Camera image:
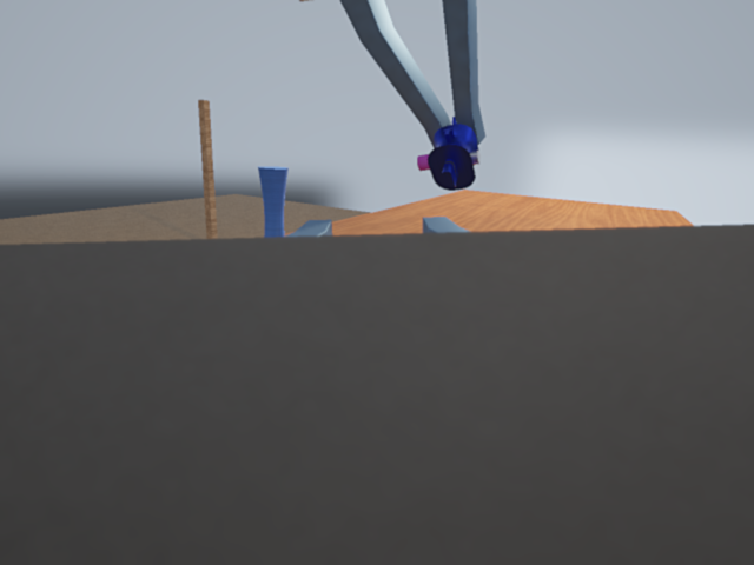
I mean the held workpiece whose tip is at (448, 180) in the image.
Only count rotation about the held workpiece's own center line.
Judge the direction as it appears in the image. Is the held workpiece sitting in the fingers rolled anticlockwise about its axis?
no
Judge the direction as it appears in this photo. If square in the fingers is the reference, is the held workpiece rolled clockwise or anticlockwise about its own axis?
clockwise
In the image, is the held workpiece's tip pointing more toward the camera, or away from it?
toward
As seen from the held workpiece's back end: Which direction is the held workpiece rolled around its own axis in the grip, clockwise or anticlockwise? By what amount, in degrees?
anticlockwise, 11°
